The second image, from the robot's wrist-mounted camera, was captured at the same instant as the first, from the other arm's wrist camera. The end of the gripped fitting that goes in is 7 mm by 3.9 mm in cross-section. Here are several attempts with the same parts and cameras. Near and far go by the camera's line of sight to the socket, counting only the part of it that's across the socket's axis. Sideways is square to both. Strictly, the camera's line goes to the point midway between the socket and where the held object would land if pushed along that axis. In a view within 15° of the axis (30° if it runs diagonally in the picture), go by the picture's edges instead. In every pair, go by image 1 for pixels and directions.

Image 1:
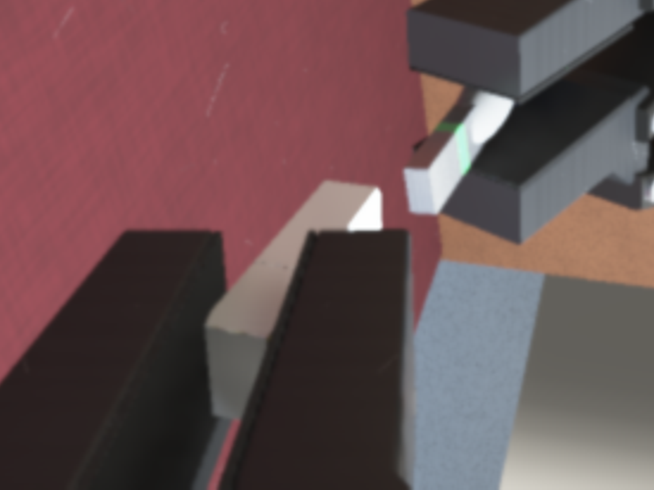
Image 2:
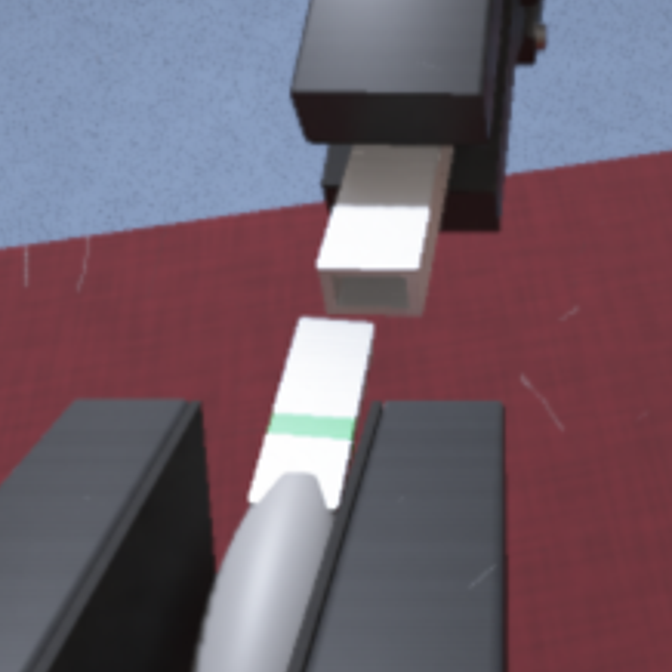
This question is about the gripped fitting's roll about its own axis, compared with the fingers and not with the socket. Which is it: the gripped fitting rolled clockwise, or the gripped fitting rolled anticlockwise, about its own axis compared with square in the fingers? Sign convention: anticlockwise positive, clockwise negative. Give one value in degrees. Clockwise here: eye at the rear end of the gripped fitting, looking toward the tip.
-6
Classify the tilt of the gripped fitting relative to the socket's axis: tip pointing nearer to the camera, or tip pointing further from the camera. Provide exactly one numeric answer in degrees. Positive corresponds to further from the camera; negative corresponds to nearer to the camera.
3
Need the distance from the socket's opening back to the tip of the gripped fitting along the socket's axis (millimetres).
10.4 mm

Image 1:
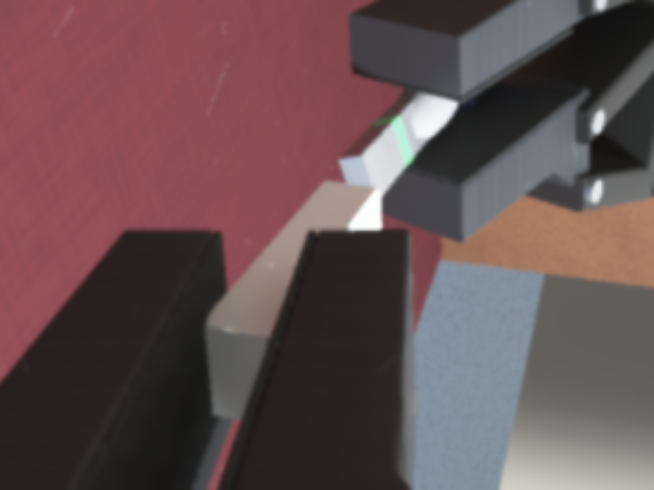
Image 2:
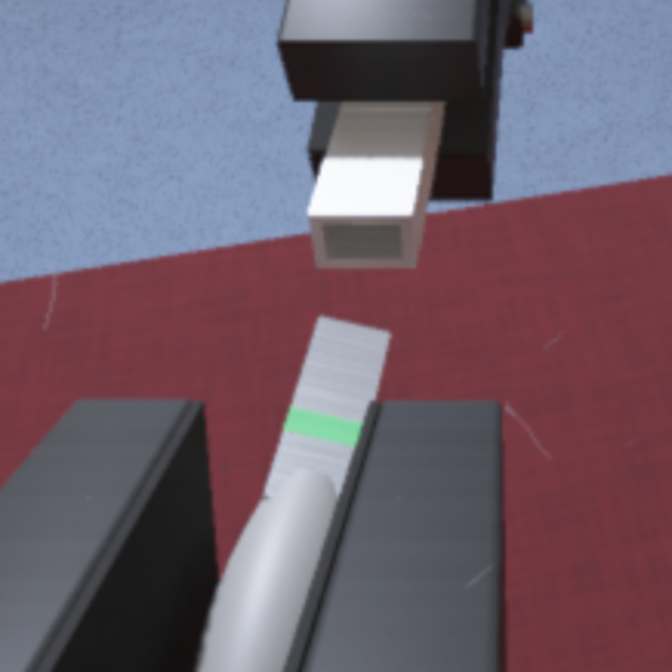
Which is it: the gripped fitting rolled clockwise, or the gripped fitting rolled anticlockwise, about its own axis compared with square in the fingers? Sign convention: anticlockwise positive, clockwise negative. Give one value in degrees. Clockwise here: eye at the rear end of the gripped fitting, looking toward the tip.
-17
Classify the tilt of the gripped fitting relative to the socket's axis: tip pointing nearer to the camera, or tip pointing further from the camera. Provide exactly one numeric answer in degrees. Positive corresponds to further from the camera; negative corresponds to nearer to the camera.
-1
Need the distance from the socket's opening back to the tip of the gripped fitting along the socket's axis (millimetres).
9.7 mm

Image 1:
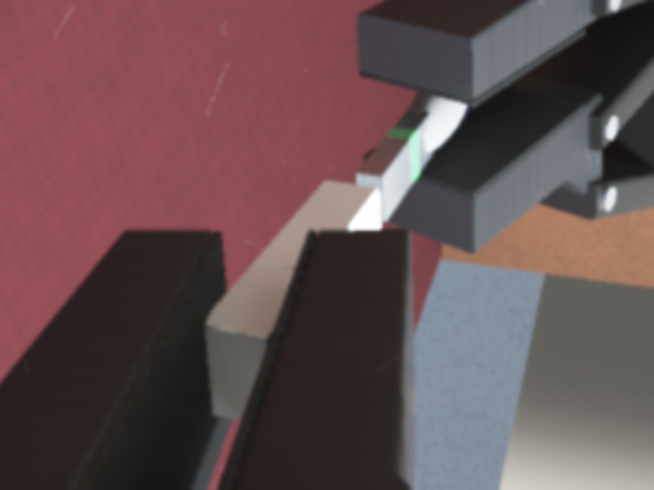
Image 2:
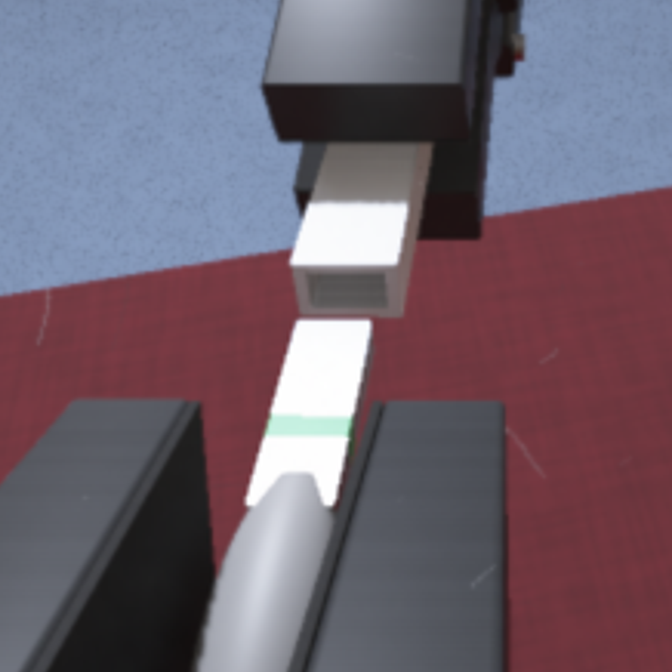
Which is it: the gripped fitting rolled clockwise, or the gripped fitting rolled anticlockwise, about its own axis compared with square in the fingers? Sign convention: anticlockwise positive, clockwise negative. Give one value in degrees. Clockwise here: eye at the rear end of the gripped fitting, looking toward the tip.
0
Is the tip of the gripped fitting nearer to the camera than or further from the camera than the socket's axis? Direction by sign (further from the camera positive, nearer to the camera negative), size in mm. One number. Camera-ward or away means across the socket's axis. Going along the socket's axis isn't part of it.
0.0
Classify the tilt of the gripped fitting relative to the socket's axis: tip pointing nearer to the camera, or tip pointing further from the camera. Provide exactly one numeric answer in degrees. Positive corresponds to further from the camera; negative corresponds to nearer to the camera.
0
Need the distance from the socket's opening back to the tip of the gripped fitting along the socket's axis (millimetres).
5.8 mm

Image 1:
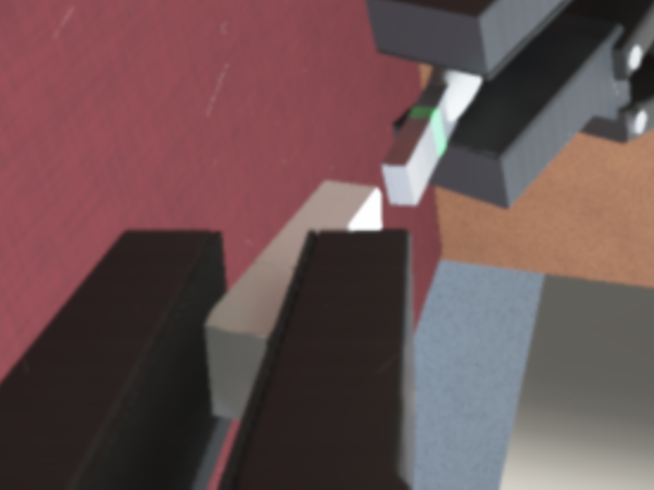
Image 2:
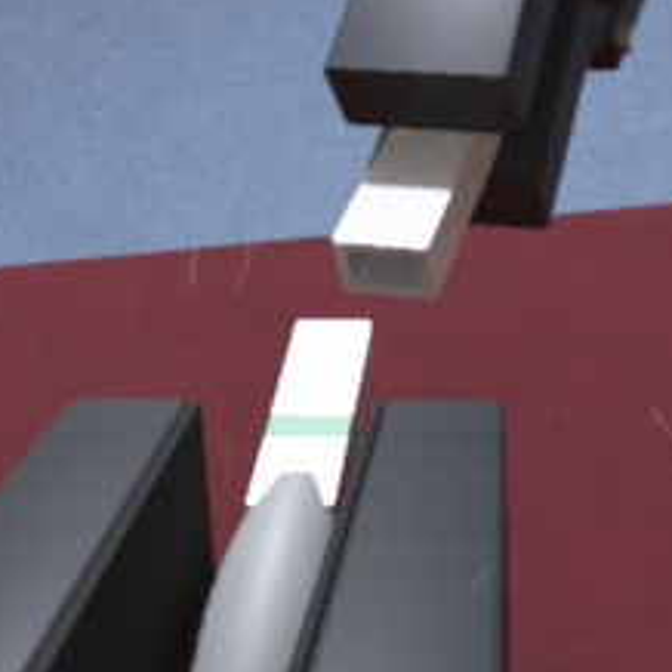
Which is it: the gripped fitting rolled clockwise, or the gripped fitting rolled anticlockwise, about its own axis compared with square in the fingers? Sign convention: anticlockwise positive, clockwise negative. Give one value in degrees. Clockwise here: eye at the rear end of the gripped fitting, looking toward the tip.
0
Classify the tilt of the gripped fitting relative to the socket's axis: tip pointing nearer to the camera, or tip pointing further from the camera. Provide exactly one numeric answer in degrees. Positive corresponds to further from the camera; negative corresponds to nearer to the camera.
9
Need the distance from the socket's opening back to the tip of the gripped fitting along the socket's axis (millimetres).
10.9 mm
